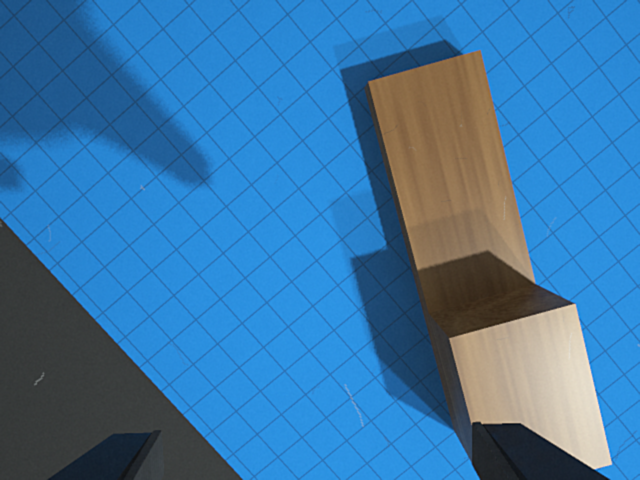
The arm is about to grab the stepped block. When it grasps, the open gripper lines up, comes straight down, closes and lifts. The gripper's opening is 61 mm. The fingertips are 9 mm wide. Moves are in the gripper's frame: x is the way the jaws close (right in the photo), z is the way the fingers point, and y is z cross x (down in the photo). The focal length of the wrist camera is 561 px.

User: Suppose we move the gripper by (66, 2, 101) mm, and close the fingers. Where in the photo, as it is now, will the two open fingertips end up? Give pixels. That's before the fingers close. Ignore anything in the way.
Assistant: (410, 318) and (571, 314)

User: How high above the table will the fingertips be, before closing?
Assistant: 25 mm

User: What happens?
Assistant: It's held firmly, and lifts cleanly.

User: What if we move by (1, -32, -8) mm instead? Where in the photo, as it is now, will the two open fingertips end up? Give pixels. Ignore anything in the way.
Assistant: (145, 304) and (490, 296)

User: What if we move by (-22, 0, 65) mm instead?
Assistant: (148, 348) and (343, 344)

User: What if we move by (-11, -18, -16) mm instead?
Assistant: (65, 397) and (434, 388)
